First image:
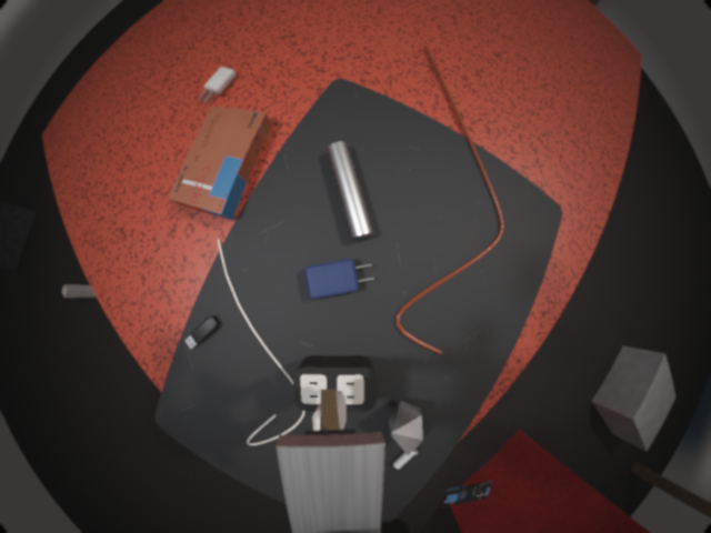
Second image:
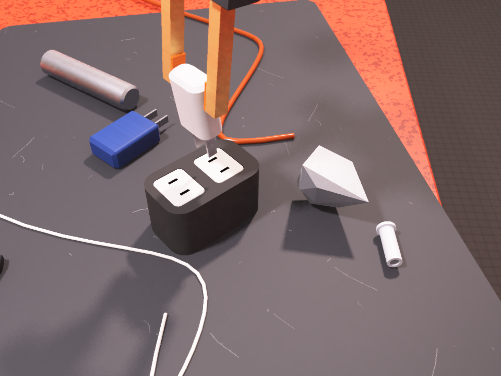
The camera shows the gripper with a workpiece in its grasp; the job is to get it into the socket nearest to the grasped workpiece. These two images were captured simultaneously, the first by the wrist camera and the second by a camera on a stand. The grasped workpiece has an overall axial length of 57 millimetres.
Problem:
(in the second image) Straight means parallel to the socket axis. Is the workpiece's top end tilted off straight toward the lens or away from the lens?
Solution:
Toward the lens, 2 degrees.
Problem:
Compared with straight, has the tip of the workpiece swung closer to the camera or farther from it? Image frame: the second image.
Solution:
farther
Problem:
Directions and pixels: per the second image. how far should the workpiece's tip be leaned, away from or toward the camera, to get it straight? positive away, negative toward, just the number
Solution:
-2°
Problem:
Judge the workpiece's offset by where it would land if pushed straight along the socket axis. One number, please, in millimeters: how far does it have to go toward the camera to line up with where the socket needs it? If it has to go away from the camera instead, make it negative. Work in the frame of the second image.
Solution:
-5.7 mm
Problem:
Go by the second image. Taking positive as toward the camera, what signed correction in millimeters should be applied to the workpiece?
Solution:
-5.7 mm
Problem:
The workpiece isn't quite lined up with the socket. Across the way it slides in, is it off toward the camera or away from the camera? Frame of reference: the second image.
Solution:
toward
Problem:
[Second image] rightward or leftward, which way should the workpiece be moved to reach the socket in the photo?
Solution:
rightward
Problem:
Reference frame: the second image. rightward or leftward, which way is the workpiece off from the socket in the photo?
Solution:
leftward
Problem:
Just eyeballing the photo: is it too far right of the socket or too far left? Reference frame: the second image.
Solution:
It's too far left.
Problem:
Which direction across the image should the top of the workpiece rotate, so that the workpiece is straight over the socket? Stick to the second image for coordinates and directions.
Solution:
Right
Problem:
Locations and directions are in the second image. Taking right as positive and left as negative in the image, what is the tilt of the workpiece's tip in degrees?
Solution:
6°
